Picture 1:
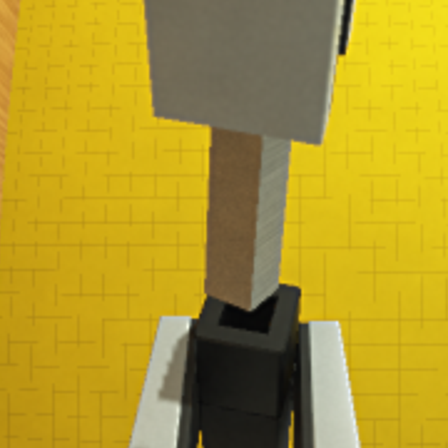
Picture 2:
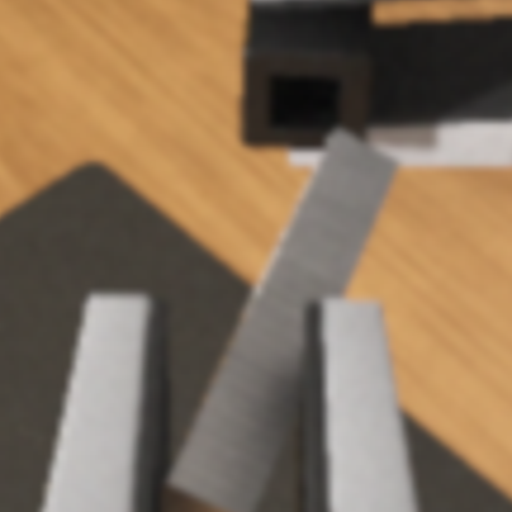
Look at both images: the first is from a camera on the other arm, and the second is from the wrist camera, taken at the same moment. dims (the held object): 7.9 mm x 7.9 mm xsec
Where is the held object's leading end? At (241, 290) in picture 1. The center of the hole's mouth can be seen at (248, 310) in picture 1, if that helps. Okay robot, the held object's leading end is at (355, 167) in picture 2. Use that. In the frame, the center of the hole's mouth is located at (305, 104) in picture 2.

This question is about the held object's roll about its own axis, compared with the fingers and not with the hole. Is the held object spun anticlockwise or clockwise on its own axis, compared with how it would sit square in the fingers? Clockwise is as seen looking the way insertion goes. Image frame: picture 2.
Clockwise

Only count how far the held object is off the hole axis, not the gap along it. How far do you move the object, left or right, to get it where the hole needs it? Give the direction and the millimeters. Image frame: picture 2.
6.0 mm left

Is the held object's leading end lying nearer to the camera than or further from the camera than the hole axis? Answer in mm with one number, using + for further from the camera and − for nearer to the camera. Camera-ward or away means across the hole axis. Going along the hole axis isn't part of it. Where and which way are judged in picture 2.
-0.4

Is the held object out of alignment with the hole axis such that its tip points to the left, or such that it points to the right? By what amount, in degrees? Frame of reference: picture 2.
Right, 15°

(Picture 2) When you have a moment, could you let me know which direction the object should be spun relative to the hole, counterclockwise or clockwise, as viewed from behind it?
Counterclockwise

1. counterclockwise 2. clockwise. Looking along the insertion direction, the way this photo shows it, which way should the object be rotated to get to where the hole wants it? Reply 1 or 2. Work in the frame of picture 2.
1
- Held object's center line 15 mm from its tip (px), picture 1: (247, 198)
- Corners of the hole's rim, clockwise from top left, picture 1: (229, 288), (277, 296), (267, 333), (217, 324)
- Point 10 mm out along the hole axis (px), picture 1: (248, 266)
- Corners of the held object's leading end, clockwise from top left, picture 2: (336, 128), (400, 161), (373, 205), (311, 173)
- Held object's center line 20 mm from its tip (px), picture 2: (299, 291)
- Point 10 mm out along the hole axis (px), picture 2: (301, 161)
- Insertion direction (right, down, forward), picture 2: [0.08, -0.69, 0.72]
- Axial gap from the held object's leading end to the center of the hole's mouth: 11.0 mm
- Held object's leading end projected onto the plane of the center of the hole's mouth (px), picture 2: (356, 104)
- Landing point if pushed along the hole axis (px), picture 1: (242, 338)
